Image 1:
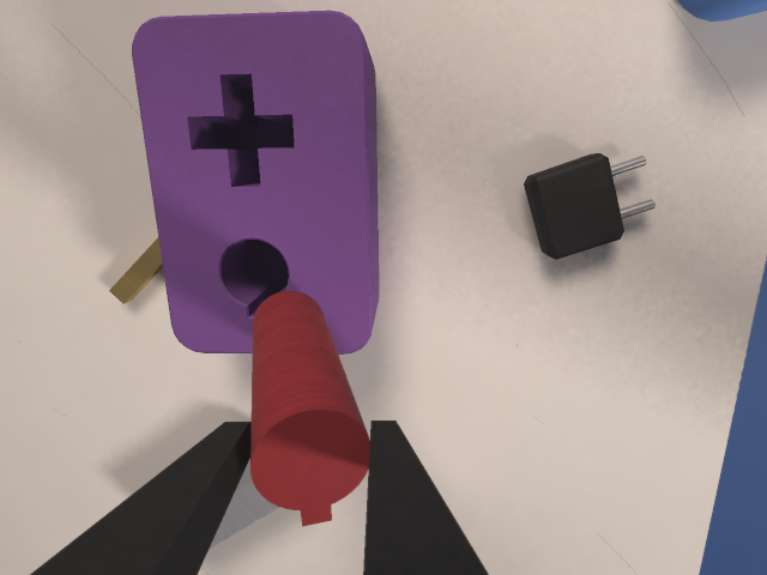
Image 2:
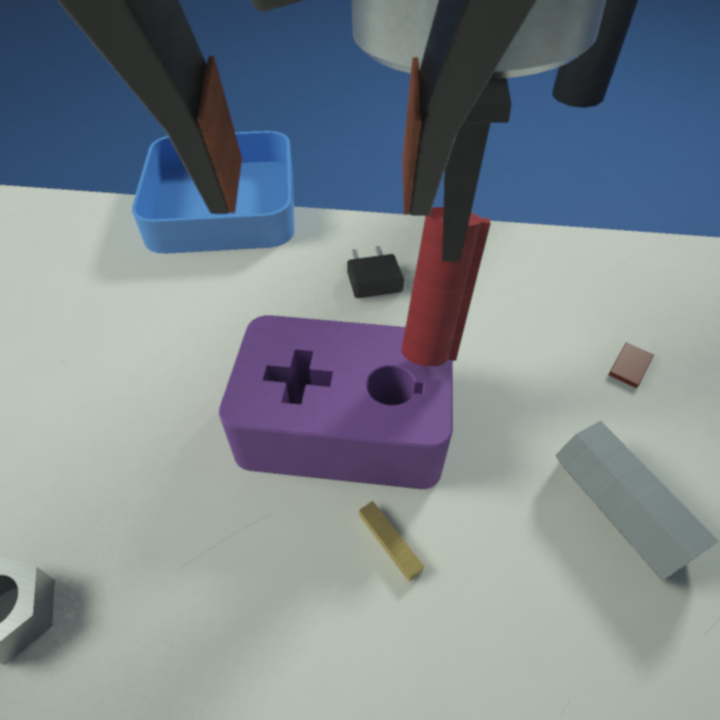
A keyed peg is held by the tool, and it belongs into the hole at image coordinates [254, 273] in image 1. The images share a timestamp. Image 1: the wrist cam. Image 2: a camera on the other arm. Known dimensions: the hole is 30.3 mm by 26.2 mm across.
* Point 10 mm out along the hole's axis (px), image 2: [392, 373]
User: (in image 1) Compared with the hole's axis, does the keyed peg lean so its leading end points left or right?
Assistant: Left
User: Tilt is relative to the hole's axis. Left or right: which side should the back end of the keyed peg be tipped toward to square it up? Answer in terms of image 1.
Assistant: Left
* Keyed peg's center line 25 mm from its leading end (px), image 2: [433, 312]
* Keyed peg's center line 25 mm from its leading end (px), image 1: [294, 355]
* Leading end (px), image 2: [424, 353]
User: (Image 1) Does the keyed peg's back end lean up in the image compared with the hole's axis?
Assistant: No
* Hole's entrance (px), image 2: [391, 384]
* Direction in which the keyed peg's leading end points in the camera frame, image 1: [-0.25, -0.32, 0.91]
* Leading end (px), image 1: [289, 324]
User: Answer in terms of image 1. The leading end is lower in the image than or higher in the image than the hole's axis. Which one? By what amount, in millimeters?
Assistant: 16.1 mm lower
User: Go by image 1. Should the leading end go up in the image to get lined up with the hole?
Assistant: Yes
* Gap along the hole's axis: 10.7 mm
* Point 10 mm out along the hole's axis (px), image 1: [244, 280]
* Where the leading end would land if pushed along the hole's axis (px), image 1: [296, 314]
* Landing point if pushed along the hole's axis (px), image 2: [422, 365]
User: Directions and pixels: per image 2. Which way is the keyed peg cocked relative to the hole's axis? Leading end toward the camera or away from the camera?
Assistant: Toward
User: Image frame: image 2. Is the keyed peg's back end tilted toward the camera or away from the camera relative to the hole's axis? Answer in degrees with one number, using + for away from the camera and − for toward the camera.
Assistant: 18.0
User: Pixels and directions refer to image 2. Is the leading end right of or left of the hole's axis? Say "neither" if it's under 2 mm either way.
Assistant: Right
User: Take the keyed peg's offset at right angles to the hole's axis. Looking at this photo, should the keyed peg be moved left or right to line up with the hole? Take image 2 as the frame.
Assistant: It should be moved left.
